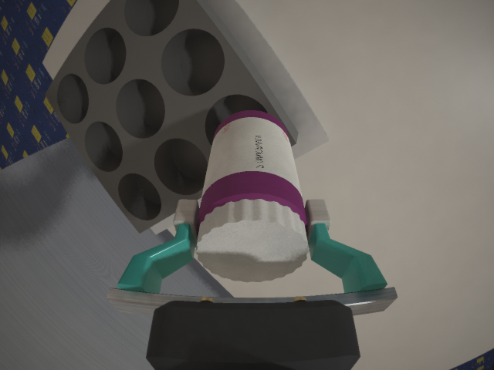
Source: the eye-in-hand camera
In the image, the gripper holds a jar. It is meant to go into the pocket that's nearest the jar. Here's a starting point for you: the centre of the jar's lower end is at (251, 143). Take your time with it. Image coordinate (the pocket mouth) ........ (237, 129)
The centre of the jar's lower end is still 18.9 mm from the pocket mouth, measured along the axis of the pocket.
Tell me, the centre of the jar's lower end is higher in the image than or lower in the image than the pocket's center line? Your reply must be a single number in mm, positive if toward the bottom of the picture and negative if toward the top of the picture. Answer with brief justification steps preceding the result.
Leading end at (251, 143), pocket at (237, 129)
Gap along the axis ≈ 18.9 mm
Pushed straight in, it lands at (256, 136)
Its miss has a component of 6.7 px toward the bottom of the picture
Scale that way ≈ 1.17 px/mm
Offset = 6.7 / 1.17 = 5.7 mm
Answer: 5.7
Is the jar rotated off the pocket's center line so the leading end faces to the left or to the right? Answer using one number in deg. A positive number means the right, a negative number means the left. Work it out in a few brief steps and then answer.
Leading end at (251, 143)
50 mm back along its center line: (251, 187)
If it were straight, that would be at (233, 166)
The difference has a component of 17.0 px to the right
At about 1.65 px/mm, that's 17.0 / 1.65 = 10.3 mm
Its tail end leans asin(10.3 / 50) = 12° that way, so its leading end points to the left
Answer: -12
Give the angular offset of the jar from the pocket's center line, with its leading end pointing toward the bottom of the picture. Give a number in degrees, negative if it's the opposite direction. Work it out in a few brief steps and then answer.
Leading end at (251, 143)
50 mm back along its center line: (251, 187)
If it were straight, that would be at (233, 166)
The difference has a component of 21.0 px toward the bottom of the picture
At about 1.55 px/mm, that's 21.0 / 1.55 = 13.5 mm
Its tail end leans asin(13.5 / 50) = 16° that way, so its leading end points toward the top of the picture
Answer: -16
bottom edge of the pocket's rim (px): (238, 161)
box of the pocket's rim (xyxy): [205, 94, 272, 161]
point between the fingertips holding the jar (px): (252, 213)
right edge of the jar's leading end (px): (286, 141)
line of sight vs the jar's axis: 32°
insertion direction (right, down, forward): [0.21, -0.43, 0.88]
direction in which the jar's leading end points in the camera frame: [0.00, -0.67, 0.75]
